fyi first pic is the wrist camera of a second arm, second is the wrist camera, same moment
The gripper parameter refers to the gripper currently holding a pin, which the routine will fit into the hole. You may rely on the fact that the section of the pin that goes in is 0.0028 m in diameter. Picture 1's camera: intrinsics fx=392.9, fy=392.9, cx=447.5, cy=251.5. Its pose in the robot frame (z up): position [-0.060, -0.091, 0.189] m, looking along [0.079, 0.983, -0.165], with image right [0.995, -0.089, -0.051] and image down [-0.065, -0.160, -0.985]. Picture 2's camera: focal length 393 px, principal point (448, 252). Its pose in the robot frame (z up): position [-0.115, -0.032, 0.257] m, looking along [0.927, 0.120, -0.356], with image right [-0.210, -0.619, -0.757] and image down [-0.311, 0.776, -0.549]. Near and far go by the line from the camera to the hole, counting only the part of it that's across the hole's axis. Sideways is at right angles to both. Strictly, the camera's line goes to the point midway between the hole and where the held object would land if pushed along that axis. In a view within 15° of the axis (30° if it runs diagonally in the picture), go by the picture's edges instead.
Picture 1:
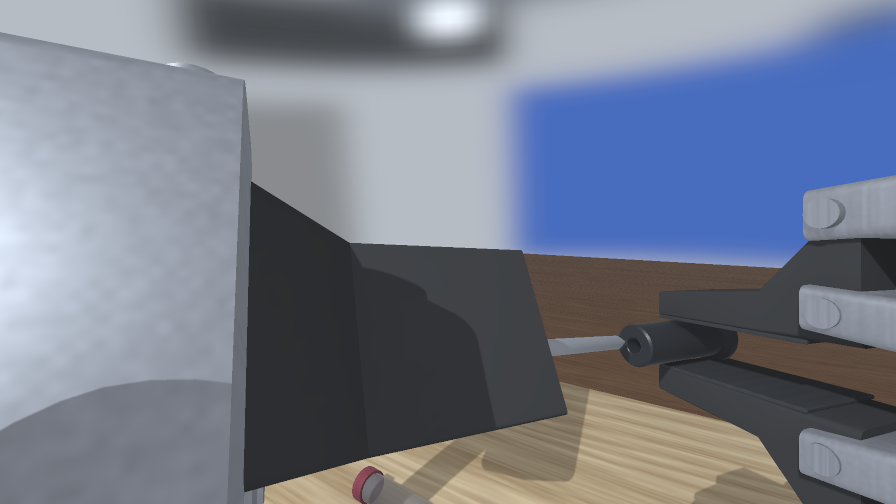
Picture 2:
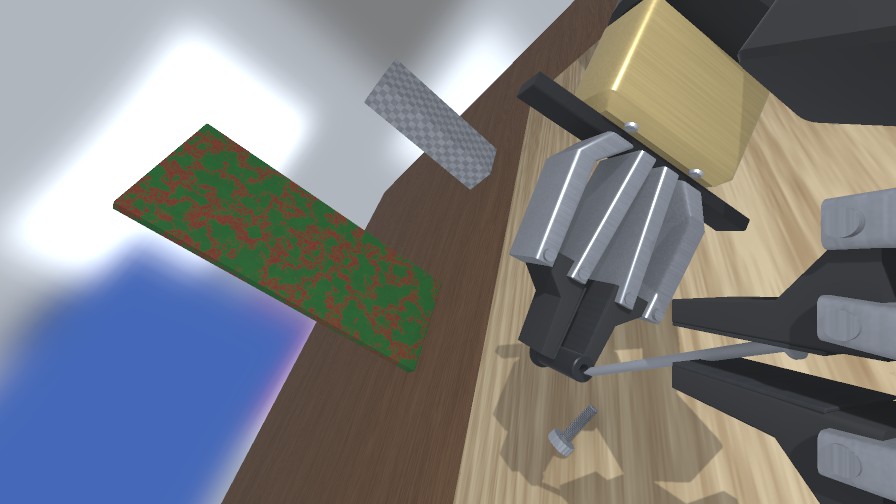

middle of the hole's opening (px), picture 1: (633, 345)
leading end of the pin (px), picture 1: (624, 341)
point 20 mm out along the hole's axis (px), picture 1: (559, 356)
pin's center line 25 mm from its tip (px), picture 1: (563, 346)
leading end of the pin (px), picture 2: (584, 372)
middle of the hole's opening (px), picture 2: (584, 369)
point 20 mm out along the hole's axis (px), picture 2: (628, 388)
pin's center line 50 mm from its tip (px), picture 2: (724, 352)
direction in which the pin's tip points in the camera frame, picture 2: [-0.32, 0.36, 0.88]
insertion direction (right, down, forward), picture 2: [-0.31, 0.00, 0.95]
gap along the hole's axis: 1.5 mm
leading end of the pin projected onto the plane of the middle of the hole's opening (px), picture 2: (581, 371)
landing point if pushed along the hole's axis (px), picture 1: (629, 341)
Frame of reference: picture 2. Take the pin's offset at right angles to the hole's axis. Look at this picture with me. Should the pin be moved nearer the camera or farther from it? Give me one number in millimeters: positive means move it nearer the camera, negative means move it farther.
-0.8 mm
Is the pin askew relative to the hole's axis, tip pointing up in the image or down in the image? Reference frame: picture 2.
down
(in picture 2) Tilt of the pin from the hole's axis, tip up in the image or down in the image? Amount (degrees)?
down, 19.5 deg
